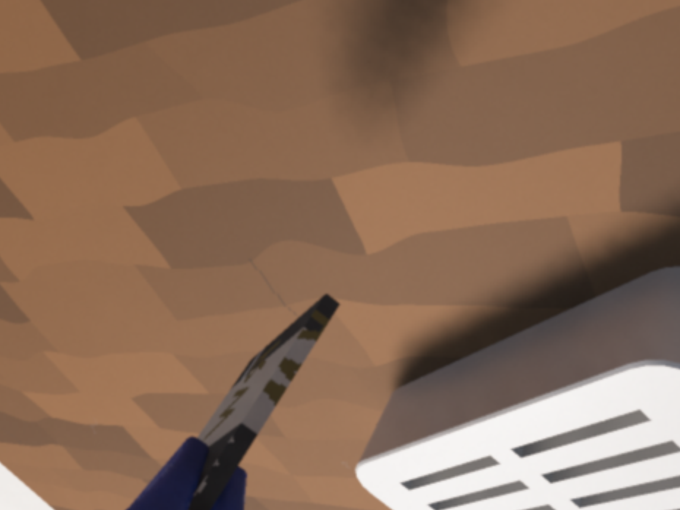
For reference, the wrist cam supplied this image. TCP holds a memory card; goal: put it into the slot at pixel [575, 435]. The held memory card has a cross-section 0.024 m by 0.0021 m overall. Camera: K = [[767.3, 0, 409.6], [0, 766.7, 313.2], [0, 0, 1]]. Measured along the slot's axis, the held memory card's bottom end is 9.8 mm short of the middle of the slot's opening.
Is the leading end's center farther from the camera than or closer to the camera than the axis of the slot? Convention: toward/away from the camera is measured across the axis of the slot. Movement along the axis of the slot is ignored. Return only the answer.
Closer
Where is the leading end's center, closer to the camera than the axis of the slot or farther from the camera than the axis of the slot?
Closer
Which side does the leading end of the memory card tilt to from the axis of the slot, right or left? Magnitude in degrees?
Right, 1.4°
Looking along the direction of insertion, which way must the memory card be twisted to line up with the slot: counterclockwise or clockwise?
clockwise
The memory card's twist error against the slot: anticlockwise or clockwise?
The twist error is anticlockwise.
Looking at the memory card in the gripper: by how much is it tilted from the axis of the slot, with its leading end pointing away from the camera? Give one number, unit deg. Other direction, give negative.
-1.4
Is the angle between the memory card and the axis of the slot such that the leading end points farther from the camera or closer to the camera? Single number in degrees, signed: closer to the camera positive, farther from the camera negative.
1.4
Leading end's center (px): (292, 333)
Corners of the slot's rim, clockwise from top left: (509, 448), (639, 409), (651, 420), (520, 458)
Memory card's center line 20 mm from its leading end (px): (208, 459)
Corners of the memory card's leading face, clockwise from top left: (251, 358), (326, 292), (340, 303), (263, 367)
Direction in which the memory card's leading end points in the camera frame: [0.38, -0.70, 0.60]
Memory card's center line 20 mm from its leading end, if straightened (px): (212, 459)
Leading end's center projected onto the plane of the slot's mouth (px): (324, 282)
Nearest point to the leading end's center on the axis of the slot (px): (559, 493)
